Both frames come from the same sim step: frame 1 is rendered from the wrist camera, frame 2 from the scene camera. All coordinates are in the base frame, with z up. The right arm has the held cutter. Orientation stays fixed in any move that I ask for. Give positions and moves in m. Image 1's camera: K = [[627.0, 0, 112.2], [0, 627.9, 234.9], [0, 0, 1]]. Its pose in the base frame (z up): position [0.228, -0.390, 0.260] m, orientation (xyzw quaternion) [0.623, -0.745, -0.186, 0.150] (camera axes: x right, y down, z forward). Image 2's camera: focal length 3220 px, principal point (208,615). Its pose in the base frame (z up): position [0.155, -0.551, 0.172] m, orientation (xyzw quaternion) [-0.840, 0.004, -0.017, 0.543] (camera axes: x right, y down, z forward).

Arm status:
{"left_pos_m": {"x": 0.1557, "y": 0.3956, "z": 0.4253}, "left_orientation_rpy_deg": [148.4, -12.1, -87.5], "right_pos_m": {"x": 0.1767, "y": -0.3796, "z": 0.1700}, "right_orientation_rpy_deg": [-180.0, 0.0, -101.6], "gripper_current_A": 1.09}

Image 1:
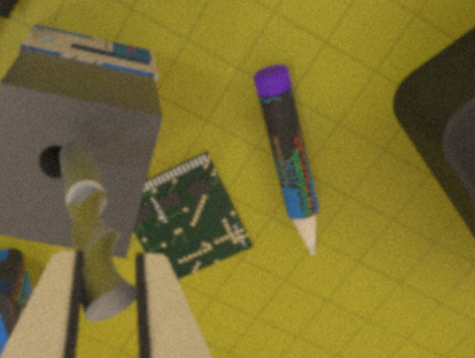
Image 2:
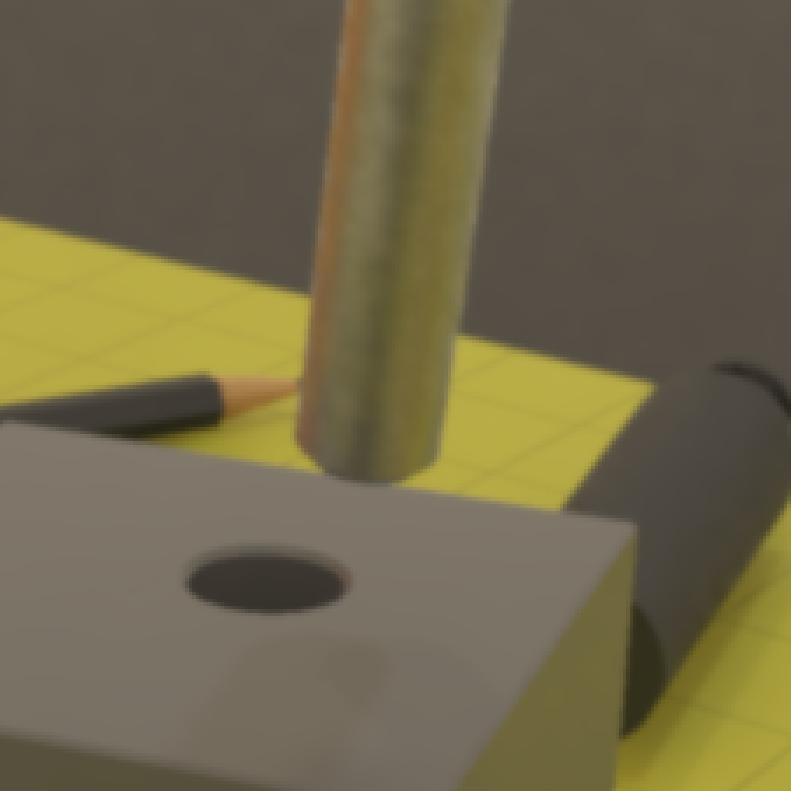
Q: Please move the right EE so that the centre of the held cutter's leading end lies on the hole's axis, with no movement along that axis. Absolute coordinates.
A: {"x": 0.1714, "y": -0.3720, "z": 0.1700}

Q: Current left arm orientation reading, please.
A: [148.4, -12.1, -87.5]

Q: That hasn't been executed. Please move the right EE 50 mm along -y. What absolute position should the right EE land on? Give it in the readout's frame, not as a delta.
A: {"x": 0.1767, "y": -0.4296, "z": 0.1700}
